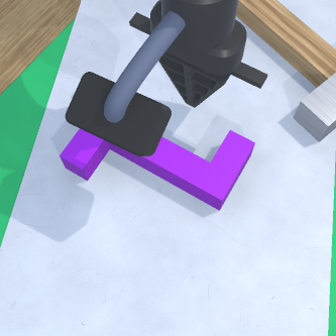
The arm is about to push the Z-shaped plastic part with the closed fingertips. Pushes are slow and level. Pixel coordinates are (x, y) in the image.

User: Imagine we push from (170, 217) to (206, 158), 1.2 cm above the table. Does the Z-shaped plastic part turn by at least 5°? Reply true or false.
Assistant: true
